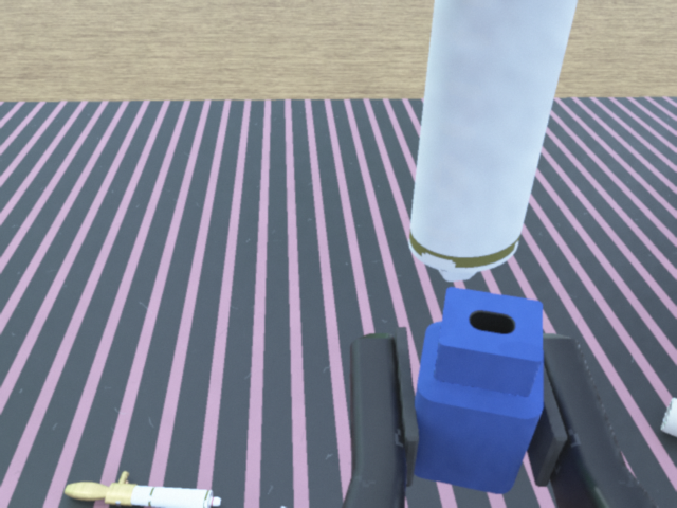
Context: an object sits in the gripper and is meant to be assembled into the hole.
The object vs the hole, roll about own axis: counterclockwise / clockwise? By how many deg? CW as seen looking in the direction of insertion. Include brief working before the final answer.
Across its tip, its midline runs from (443, 276) to (471, 273)
Matched to the hole, that would run from (443, 272) to (471, 277)
So it's rolled about 22° counterclockwise
Answer: Counterclockwise, 22 deg
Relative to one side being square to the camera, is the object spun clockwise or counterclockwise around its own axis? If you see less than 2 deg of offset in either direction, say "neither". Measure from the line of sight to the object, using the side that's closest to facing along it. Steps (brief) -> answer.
Across its tip, its midline runs from (443, 276) to (471, 273)
Square to the camera, that would run from (443, 272) to (471, 277)
So it's rolled about 23° counterclockwise
Answer: Counterclockwise
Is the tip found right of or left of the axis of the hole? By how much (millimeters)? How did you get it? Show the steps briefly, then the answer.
Tip at (457, 275), hole at (492, 322)
Gap along the axis ≈ 5.3 mm
Pushed straight in, it lands at (450, 314)
Its miss has a component of 42.3 px left
Scale that way ≈ 10.83 px/mm
Offset = 42.3 / 10.83 = 3.9 mm
Answer: Left, 3.9 mm
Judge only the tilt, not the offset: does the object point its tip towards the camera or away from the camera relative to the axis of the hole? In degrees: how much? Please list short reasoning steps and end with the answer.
If it were straight, the object would be seen about 45° from end-on
It's seen about 41° from end-on
Its rear end leans 45 - 41 = 4° towards the camera, so its tip points away from the camera
Answer: Away, 4 deg
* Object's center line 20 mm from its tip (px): (491, 77)
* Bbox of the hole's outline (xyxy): [470, 311, 514, 333]
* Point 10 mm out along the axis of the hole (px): (511, 243)
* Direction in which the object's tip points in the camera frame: [0.03, 0.67, 0.74]
